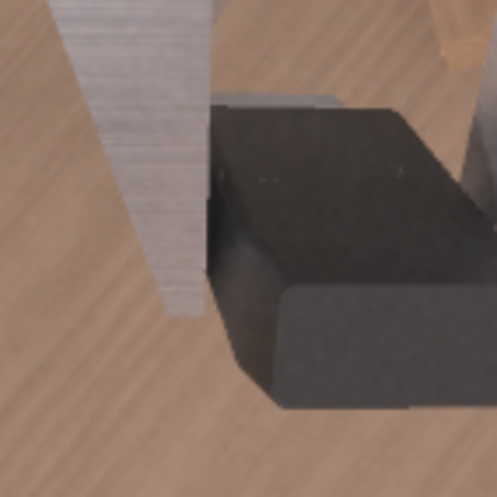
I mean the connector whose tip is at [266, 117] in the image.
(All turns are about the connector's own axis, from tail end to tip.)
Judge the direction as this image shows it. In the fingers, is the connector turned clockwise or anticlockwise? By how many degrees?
3° clockwise
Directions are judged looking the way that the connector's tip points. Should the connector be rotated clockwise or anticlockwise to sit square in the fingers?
Anticlockwise
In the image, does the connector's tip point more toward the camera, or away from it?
Away
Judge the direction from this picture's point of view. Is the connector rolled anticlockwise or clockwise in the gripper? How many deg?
3° clockwise
